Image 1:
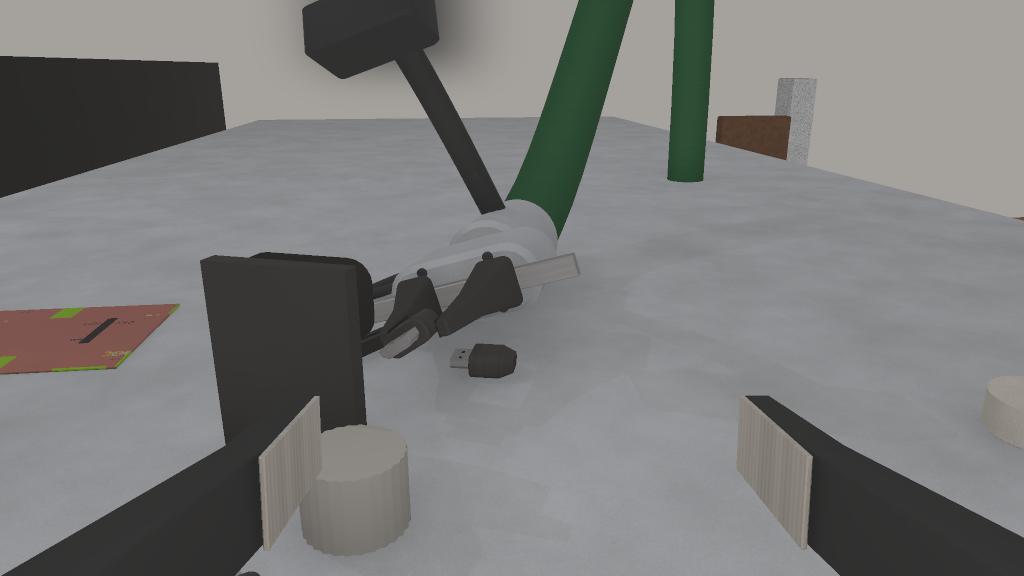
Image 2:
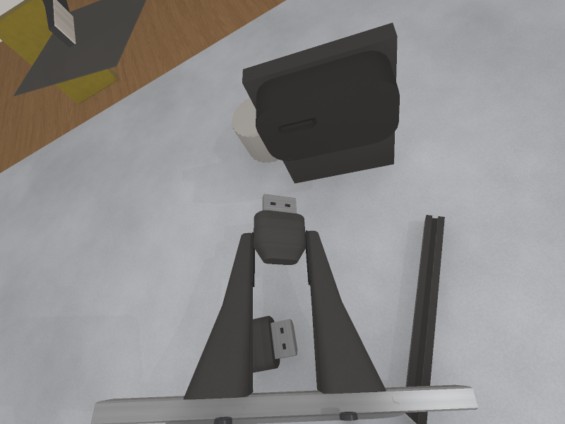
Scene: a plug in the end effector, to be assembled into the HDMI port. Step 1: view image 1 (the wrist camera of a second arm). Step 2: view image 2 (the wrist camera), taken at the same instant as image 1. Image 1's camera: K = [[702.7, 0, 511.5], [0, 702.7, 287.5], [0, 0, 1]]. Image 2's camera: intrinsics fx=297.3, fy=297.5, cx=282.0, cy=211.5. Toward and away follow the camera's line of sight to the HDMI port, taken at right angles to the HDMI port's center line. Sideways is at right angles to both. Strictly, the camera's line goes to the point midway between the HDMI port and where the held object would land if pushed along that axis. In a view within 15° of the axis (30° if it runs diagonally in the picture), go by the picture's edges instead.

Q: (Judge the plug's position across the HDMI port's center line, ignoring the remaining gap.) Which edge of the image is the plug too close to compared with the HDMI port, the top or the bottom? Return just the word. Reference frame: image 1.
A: bottom
